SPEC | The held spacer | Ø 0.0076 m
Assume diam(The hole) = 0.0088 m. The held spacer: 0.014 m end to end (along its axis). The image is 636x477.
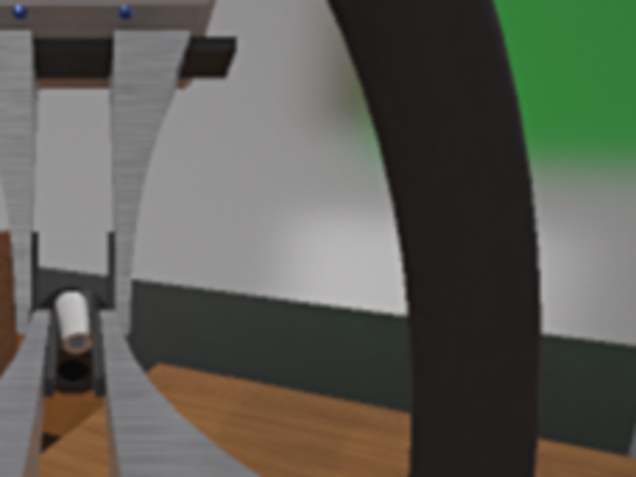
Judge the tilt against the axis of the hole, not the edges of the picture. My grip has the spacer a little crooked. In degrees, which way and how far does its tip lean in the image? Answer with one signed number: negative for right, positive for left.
7.9°
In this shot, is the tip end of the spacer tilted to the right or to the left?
It's tilted to the left.
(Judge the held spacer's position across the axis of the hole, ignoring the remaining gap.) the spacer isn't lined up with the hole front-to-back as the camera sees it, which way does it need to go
back, away from the camera
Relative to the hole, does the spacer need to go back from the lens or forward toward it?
Back from the lens, 25.8 mm.
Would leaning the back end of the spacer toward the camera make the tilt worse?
No
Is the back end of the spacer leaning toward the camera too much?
No
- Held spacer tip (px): (70, 303)
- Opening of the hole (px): (72, 372)
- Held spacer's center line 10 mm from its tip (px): (75, 330)
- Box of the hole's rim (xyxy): [57, 361, 87, 383]
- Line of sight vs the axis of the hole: 43.2 degrees
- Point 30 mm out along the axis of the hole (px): (71, 455)
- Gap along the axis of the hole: 1.1 mm
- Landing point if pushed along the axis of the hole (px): (70, 300)
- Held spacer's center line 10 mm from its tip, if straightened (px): (70, 327)
